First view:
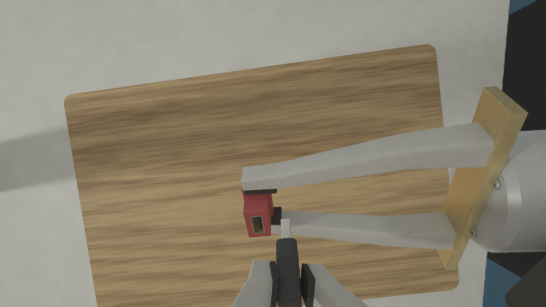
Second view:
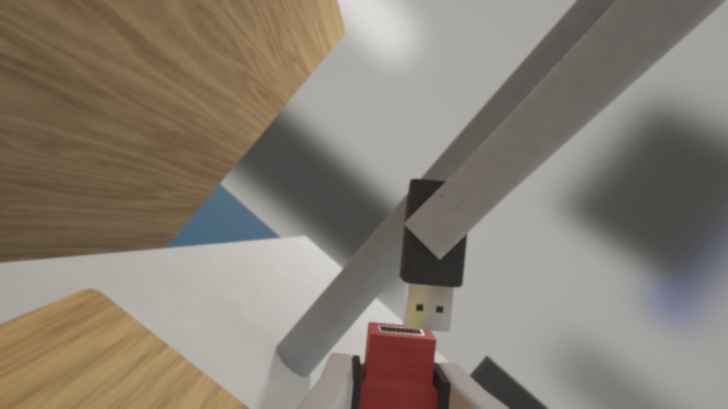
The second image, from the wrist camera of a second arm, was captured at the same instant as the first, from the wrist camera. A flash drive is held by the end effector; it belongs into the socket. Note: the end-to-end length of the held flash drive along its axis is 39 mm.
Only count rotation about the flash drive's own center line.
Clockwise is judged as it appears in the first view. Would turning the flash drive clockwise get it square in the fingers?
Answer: yes
